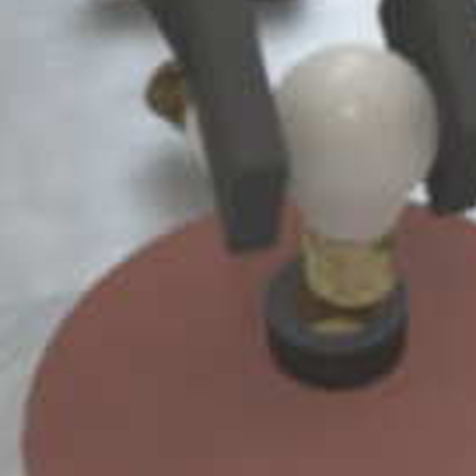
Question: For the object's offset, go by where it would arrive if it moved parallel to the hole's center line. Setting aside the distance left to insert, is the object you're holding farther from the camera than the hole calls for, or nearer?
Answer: Nearer
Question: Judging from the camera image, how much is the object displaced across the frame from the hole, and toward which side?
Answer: 2.0 mm toward the right
